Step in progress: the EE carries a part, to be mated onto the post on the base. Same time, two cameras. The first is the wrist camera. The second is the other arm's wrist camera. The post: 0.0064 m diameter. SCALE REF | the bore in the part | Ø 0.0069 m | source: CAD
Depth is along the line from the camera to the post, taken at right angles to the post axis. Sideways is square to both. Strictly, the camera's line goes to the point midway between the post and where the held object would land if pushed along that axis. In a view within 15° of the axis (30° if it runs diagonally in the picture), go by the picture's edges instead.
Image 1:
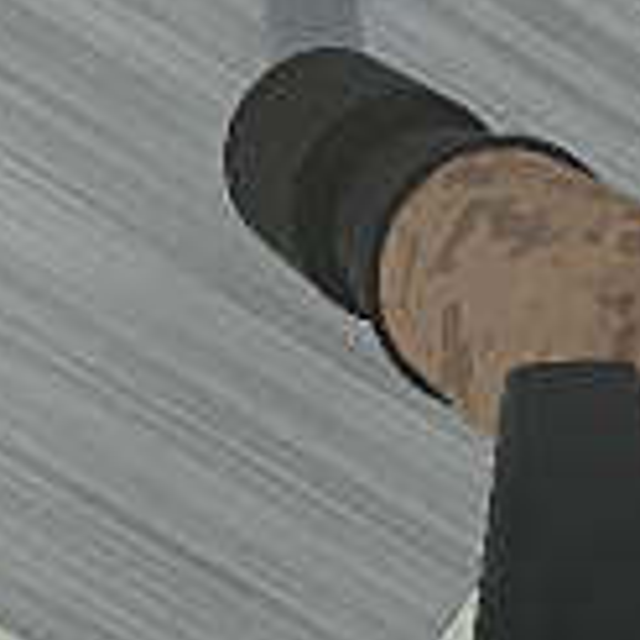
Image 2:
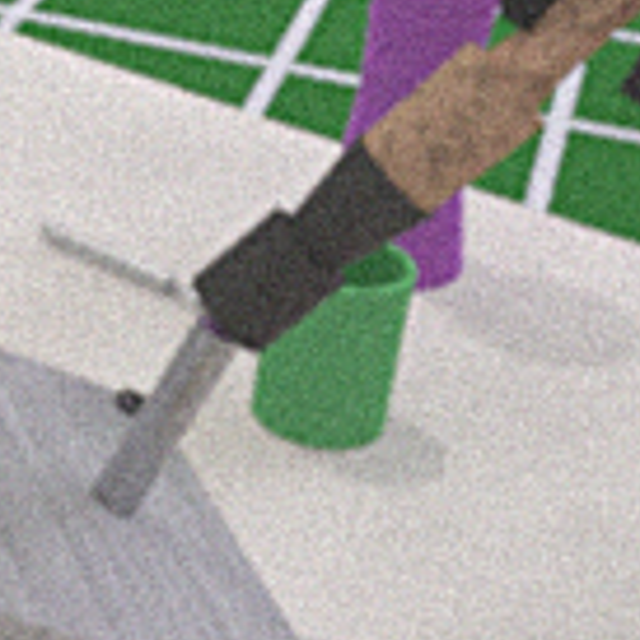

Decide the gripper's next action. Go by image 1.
Tilt the part's rear end 16° left and 7° away from the camera, pivoting on its leading end. Move the part 1.2 mm towards the camera. Then push it straight on.
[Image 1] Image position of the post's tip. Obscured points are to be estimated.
[323, 120]
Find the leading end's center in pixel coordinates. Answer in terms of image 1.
[325, 153]
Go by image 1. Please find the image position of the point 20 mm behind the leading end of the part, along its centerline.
[447, 237]
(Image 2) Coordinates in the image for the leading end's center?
[224, 316]
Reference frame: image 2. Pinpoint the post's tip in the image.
[220, 330]
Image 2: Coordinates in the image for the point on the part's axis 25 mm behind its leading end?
[384, 184]
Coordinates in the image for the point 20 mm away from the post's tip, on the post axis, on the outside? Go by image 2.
[305, 194]
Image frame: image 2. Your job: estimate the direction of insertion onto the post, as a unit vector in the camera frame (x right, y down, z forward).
[-0.45, 0.83, 0.32]
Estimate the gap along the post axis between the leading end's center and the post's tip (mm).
2.1
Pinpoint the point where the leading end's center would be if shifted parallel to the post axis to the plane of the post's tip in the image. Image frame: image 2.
[215, 330]
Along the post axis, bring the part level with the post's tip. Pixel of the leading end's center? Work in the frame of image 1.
[323, 139]
